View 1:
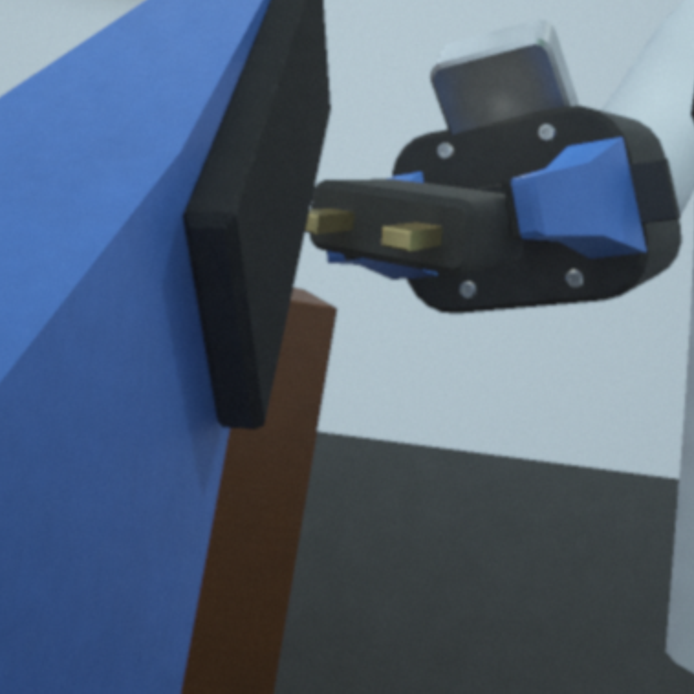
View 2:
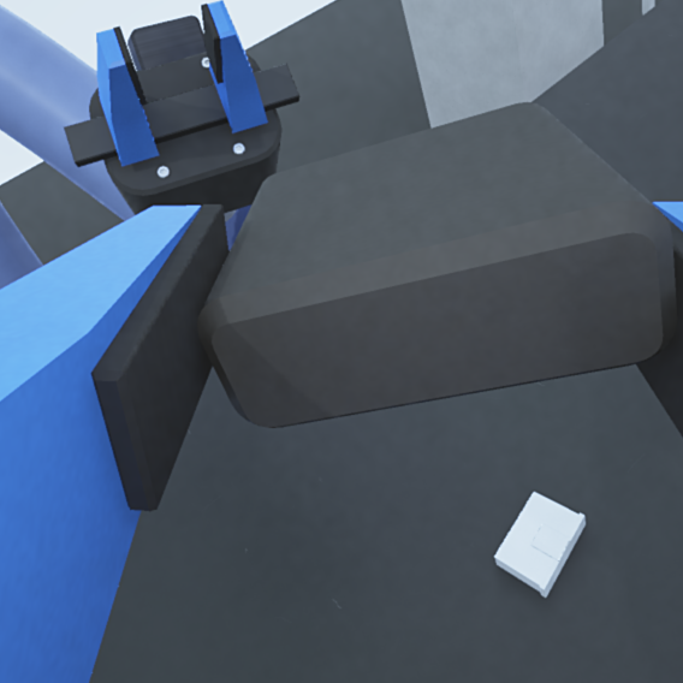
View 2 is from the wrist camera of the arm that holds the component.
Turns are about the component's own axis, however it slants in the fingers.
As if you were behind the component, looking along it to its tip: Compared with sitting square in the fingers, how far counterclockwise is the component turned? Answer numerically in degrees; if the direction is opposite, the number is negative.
15.6
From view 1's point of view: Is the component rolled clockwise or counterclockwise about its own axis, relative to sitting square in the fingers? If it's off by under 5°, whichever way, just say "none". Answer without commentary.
Clockwise
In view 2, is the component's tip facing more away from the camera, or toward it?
Away
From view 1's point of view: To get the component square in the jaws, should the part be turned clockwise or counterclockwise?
Counterclockwise
